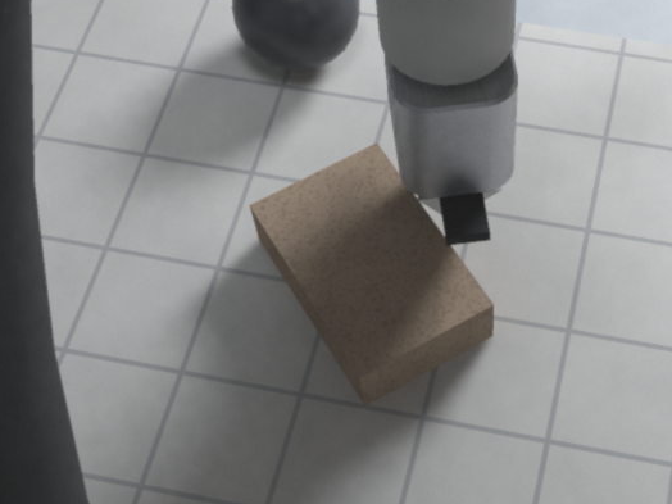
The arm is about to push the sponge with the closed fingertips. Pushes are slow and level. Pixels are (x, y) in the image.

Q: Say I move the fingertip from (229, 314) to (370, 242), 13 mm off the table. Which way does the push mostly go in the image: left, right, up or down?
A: right

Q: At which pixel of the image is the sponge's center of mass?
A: (371, 270)

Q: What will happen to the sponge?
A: It slides, and turns clockwise by about 35° (seen from above).
